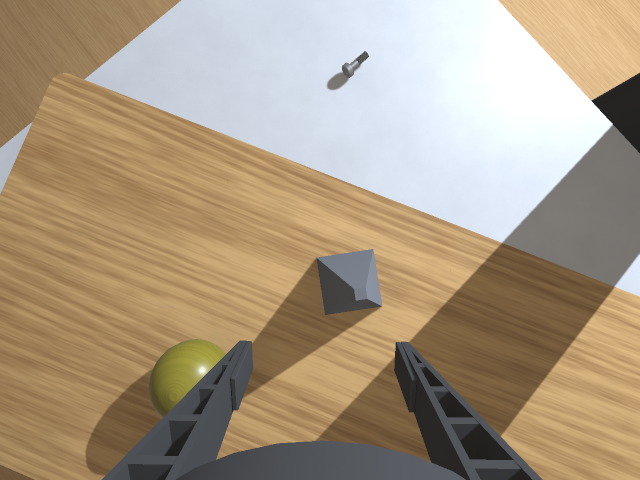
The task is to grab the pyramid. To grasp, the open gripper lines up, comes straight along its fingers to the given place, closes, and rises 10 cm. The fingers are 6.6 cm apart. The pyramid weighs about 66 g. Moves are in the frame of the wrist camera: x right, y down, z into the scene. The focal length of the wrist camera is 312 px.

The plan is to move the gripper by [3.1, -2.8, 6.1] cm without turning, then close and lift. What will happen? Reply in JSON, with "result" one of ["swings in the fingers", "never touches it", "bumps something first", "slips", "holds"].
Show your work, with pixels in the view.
Open fingertips: [318, 278] and [418, 278]
Their height above the table: 5.4 cm
Way in: clear.
The fingers overlap it by 2.8 cm from their tips.
Width at the pads: 2.0 cm
Once gripped, the pads press on it about 15° from head-on.
Weight: about 66 g
Center of mass: [351, 284]
The pads can hold that.
Answer: {"result": "holds"}

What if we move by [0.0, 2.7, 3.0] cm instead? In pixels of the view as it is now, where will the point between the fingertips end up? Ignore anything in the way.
[323, 384]

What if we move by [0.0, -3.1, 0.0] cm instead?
[323, 289]
